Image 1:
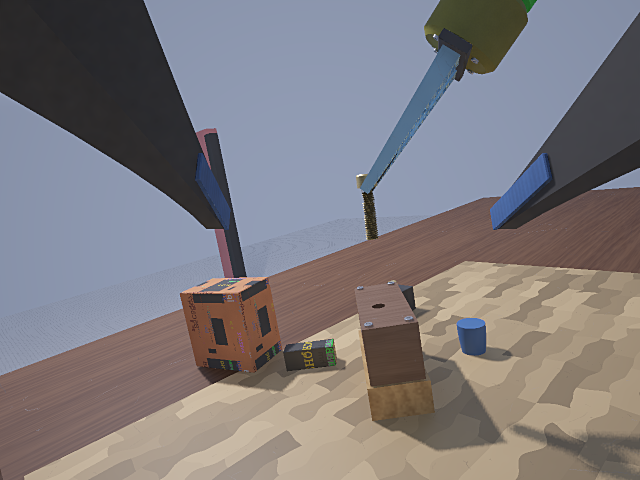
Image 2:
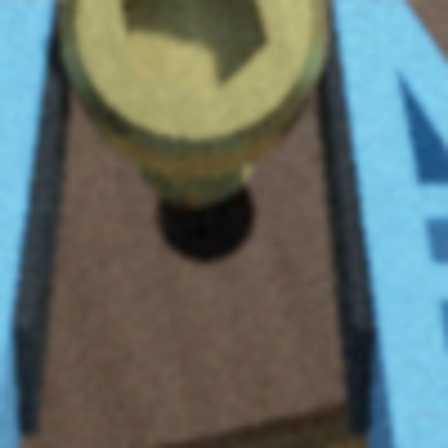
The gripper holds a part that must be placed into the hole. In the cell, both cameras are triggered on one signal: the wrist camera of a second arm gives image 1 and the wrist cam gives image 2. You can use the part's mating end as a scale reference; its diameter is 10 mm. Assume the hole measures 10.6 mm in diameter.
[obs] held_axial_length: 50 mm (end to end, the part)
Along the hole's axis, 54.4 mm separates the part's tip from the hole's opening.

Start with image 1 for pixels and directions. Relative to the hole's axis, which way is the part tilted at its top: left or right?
right
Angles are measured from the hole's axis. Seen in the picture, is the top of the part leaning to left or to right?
right
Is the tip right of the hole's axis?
yes
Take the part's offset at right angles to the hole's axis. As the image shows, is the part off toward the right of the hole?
Yes
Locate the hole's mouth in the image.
(378, 306)
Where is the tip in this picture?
(372, 238)
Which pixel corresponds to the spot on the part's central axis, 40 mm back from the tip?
(367, 187)
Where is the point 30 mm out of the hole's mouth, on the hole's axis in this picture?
(373, 269)
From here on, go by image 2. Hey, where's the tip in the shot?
(193, 146)
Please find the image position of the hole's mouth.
(205, 213)
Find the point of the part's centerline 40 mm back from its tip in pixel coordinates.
(193, 54)
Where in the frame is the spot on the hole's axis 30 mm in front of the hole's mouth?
(197, 163)
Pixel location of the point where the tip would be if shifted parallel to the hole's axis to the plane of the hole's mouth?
(209, 241)
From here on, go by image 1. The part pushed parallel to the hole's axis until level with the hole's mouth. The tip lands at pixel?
(382, 305)
